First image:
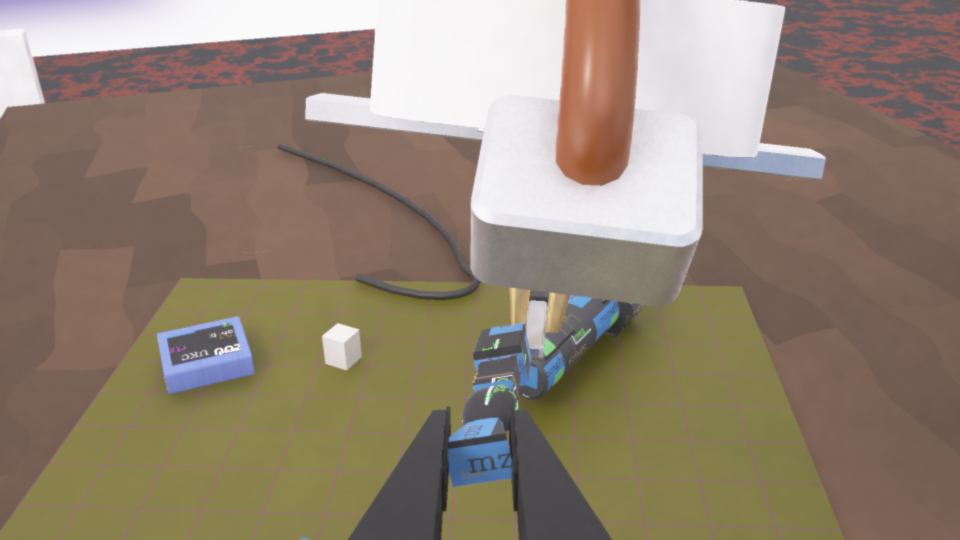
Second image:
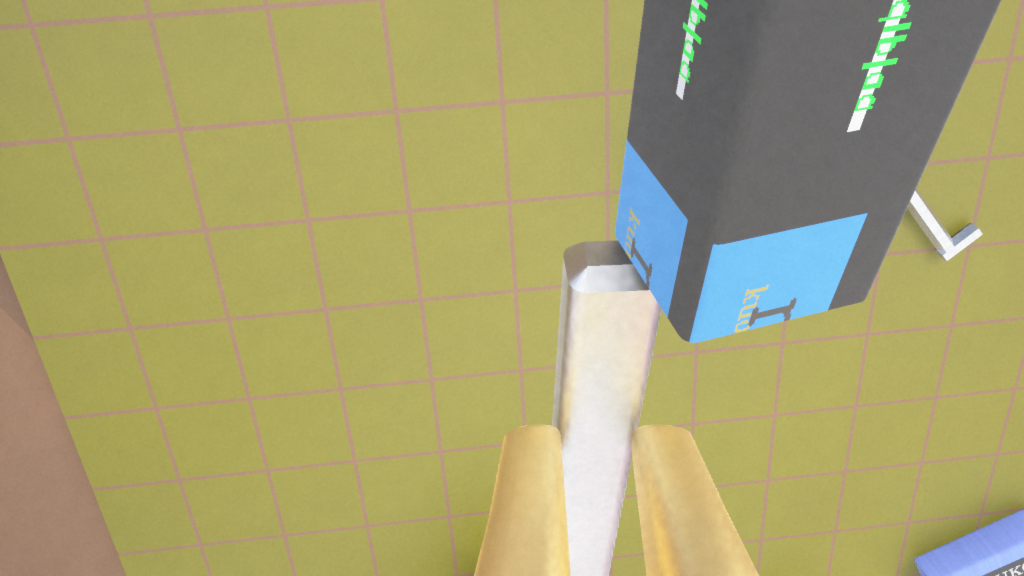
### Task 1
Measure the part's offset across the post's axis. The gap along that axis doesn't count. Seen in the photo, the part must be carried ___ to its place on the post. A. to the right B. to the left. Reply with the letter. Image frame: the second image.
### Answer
B
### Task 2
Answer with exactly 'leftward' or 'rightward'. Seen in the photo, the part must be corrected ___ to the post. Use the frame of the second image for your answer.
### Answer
leftward
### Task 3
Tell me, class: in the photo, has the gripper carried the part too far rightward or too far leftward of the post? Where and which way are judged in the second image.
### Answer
It has carried it too far rightward.
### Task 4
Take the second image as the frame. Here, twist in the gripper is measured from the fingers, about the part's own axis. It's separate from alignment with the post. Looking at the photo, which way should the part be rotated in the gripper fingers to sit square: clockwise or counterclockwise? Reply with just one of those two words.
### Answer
clockwise
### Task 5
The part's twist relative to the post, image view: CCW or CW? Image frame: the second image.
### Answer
CCW
